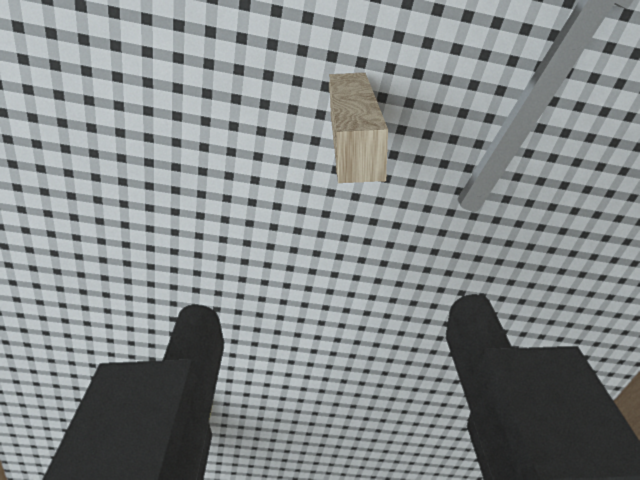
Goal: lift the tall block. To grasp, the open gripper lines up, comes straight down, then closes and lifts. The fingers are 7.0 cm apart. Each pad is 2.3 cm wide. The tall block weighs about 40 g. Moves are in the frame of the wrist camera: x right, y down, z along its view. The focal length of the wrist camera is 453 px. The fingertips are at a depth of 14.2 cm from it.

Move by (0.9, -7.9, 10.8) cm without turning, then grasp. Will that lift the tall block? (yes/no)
yes
